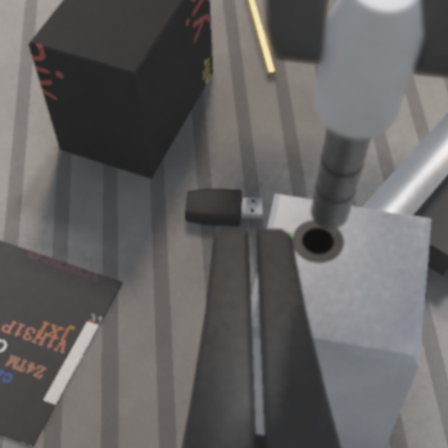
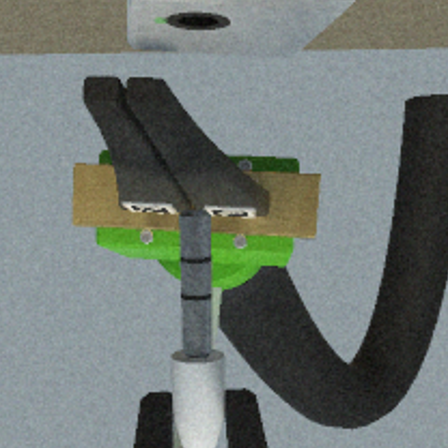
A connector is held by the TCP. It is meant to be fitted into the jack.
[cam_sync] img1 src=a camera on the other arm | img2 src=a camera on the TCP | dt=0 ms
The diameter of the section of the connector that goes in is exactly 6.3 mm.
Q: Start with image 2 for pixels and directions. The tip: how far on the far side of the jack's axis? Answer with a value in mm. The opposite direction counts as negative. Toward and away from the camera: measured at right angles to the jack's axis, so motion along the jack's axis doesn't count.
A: 15.0
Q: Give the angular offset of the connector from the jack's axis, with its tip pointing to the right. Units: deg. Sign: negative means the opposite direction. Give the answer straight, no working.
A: -2
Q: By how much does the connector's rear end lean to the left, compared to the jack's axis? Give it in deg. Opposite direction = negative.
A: -2
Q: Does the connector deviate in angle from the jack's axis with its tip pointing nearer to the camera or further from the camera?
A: Nearer
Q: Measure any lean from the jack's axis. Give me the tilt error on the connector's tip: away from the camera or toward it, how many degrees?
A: Toward the camera, 6°
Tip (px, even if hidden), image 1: [329, 214]
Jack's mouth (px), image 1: [318, 241]
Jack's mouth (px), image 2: [197, 21]
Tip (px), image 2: [194, 209]
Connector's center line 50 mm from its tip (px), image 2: [199, 441]
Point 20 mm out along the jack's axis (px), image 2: [195, 148]
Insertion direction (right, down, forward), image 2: [0.02, -0.97, -0.24]
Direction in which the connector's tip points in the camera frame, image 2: [-0.01, -0.94, -0.35]
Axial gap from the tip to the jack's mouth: 30.1 mm
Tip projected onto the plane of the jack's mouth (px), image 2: [197, 43]
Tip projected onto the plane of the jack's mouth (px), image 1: [316, 304]
